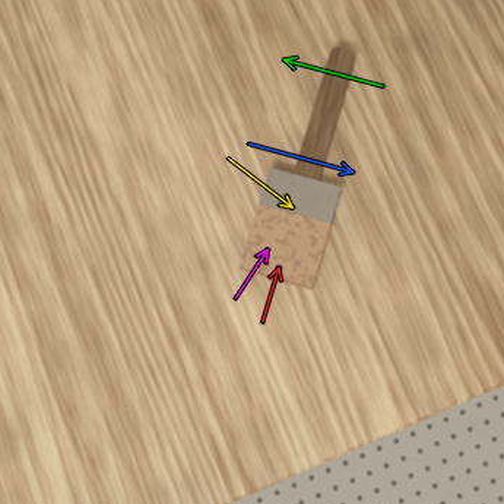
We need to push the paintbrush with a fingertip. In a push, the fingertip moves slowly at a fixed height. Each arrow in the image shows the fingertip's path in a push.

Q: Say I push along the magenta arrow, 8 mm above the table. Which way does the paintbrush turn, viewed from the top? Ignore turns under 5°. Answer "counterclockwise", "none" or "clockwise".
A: none
